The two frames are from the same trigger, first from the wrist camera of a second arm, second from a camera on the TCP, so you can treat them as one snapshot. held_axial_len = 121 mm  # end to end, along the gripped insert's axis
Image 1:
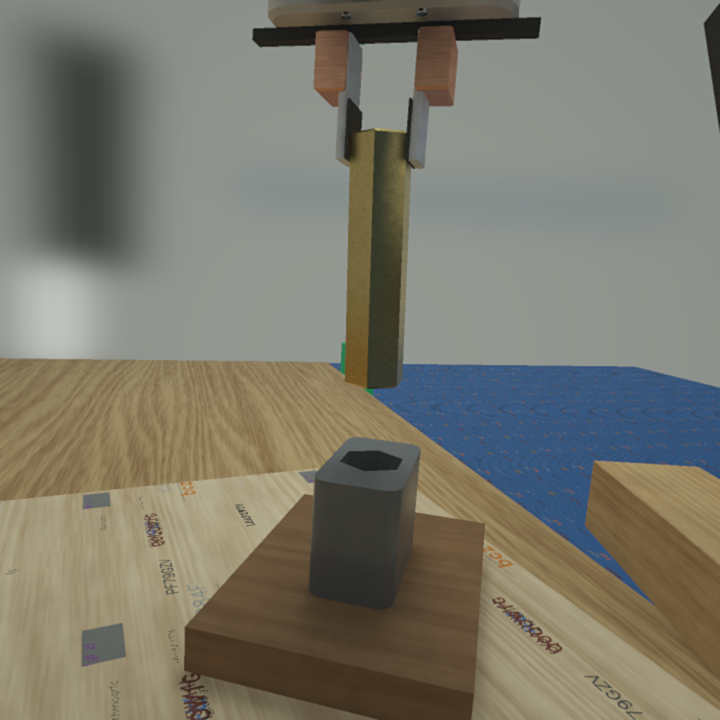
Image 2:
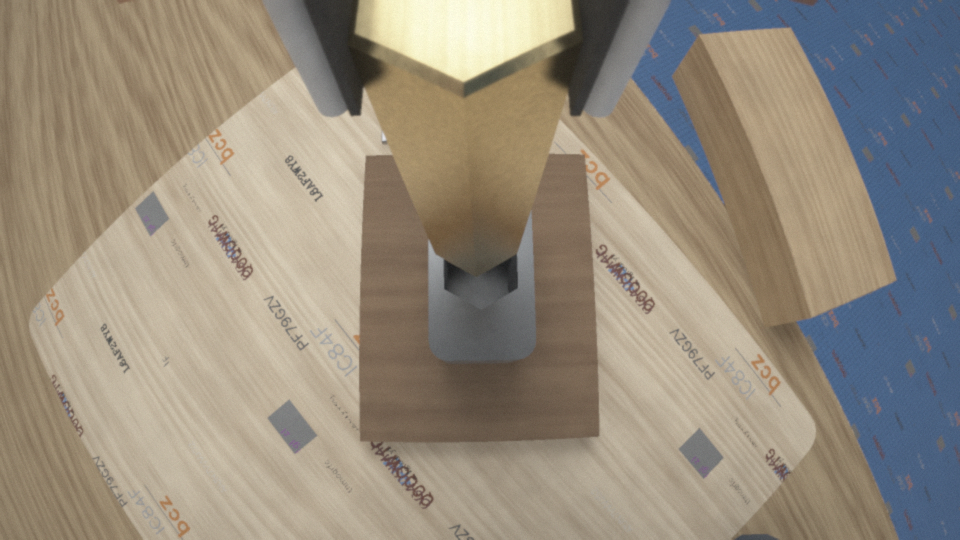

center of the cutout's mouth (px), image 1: [371, 460]
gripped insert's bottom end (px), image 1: [373, 383]
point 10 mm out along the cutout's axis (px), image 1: [373, 441]
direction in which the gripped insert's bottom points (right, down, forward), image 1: [-0.03, 0.98, 0.18]
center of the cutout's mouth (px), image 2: [480, 267]
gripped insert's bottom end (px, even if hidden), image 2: [476, 231]
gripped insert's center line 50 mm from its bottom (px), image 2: [473, 180]
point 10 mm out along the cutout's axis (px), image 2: [481, 262]
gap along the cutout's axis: 39.7 mm
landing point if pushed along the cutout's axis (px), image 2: [474, 258]
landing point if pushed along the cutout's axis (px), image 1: [368, 457]

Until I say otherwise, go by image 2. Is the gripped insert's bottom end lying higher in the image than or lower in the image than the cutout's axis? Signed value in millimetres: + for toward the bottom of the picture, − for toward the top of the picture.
-3.9

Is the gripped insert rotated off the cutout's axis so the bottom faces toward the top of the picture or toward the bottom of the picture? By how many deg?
up, 2°

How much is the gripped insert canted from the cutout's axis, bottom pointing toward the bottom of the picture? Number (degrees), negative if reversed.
-2

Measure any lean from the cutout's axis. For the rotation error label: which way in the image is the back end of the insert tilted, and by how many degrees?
Left, 2°

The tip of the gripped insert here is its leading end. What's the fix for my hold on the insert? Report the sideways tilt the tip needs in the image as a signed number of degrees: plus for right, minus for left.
-2°

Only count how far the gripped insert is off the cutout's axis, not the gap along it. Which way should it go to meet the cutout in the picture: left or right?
Right

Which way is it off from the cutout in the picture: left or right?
Left

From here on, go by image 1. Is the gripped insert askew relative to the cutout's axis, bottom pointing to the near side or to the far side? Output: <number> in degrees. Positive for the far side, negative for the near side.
1

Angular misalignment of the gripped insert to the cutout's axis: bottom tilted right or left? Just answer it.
right
